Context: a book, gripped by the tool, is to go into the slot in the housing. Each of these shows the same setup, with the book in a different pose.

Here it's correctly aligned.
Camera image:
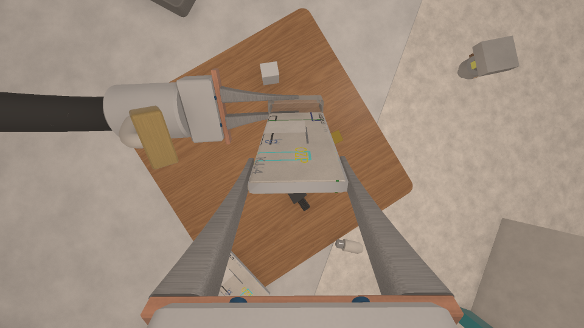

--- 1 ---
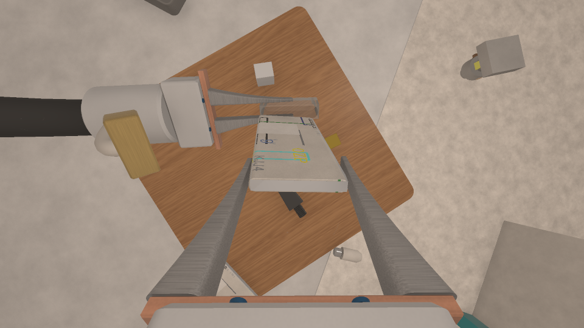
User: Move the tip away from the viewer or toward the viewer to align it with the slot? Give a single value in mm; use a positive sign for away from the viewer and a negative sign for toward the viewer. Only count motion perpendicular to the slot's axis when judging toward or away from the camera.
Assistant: -5.9
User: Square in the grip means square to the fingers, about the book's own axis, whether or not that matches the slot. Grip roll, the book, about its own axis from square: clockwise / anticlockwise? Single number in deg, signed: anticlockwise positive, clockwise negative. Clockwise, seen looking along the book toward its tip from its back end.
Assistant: -6
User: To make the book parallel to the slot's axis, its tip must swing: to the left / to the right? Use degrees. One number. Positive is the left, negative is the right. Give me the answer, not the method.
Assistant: -5
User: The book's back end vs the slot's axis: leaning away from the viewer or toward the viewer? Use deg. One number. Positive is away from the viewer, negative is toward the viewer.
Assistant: -3
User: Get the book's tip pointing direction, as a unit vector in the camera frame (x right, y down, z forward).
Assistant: [-0.09, -0.48, 0.87]

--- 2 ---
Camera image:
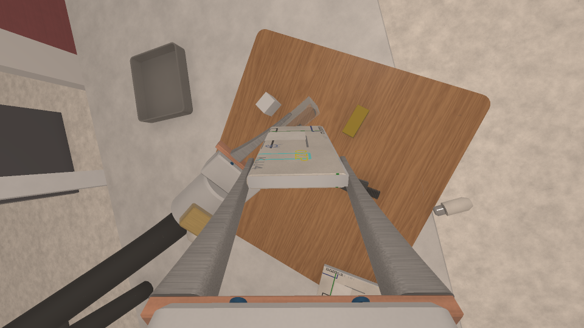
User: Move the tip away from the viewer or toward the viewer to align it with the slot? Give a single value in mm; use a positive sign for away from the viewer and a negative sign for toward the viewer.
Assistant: 2.5
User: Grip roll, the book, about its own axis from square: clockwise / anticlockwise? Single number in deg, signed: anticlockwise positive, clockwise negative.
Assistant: 0
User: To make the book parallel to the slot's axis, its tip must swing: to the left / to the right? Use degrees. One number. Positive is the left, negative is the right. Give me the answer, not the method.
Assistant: 0
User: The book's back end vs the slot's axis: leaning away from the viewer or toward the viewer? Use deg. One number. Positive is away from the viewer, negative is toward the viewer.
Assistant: -9
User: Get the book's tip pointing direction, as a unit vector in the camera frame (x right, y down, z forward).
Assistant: [0.01, -0.38, 0.92]

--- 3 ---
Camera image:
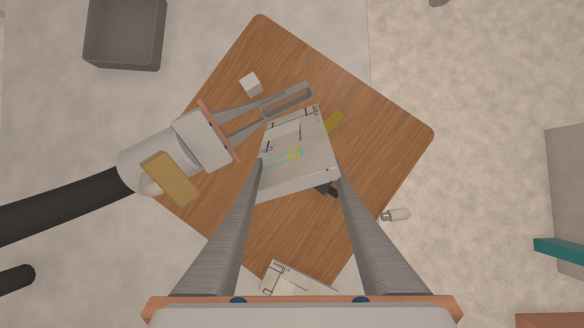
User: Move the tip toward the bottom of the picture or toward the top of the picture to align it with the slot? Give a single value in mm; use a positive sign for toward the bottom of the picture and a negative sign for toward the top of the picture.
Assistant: -8.8
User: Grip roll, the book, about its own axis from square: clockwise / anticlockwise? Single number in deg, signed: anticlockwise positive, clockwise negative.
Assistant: 20
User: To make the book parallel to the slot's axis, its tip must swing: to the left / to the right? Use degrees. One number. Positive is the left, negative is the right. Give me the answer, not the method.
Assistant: 7
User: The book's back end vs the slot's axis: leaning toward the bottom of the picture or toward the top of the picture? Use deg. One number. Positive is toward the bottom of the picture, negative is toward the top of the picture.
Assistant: 3
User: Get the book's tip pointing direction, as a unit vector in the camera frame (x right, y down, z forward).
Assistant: [0.01, -0.52, 0.86]

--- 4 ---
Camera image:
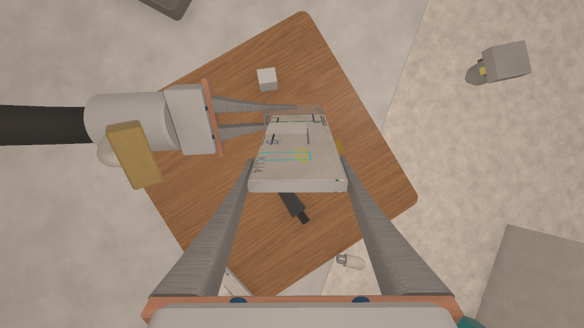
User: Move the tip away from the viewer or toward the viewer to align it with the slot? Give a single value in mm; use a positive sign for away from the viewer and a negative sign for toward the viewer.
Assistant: 2.9
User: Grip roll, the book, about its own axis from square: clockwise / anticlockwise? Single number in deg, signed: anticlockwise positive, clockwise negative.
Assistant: 0
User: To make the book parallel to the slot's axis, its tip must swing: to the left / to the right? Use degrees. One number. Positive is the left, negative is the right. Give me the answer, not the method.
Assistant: 1
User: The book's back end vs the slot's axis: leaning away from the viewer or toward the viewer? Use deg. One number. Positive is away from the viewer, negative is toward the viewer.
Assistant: -1
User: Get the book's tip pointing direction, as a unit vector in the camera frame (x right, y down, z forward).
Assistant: [0.03, -0.50, 0.87]

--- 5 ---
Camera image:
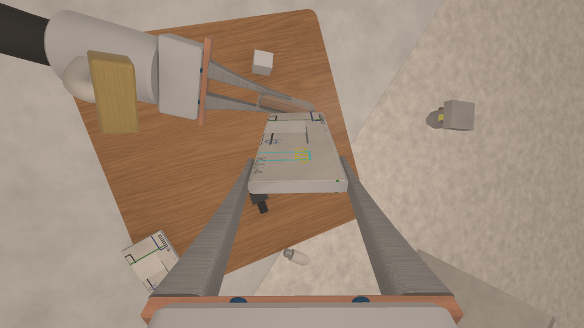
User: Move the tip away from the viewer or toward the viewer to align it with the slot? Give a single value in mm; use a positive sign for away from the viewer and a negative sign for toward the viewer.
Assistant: -4.7
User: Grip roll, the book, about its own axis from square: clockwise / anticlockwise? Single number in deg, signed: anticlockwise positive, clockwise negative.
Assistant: 0
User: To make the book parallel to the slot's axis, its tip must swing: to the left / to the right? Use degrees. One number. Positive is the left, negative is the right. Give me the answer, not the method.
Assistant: 3
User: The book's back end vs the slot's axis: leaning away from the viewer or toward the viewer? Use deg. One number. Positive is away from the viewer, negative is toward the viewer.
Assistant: -1
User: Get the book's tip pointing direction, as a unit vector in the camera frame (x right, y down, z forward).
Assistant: [0.01, -0.52, 0.86]

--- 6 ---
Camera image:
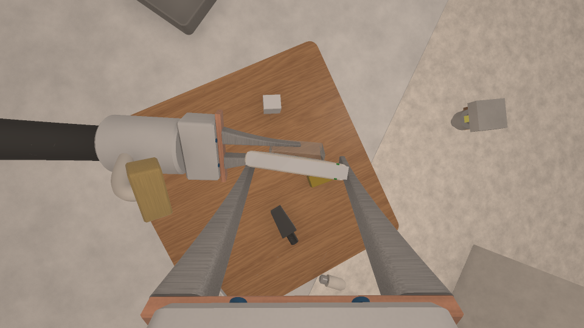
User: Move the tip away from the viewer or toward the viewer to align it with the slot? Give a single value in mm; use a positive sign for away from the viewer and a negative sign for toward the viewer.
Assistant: 3.0
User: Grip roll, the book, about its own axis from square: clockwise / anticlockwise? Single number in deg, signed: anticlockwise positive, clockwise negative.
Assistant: -10
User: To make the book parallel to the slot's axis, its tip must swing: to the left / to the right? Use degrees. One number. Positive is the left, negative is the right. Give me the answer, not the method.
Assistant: 0
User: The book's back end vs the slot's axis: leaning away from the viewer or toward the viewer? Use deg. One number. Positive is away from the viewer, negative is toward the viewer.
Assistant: -29
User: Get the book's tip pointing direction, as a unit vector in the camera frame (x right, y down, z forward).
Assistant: [0.03, -0.04, 1.00]

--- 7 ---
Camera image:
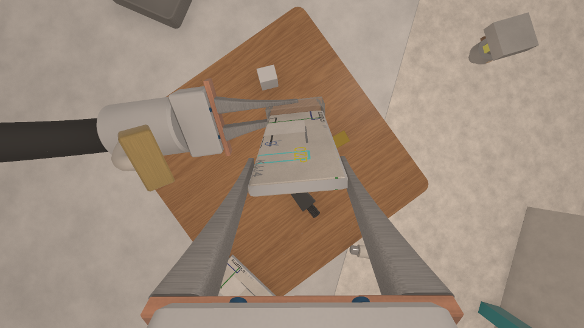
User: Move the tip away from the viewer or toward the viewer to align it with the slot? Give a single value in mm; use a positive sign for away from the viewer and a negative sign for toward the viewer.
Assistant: 0.0
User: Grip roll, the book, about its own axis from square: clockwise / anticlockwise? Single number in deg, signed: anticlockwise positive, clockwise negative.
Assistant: 5
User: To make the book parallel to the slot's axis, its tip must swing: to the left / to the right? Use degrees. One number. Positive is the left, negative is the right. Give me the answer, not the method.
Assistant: 0
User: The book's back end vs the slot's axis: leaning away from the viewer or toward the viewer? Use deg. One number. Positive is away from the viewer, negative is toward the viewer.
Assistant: 0
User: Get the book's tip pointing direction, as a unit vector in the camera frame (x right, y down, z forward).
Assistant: [0.01, -0.52, 0.86]
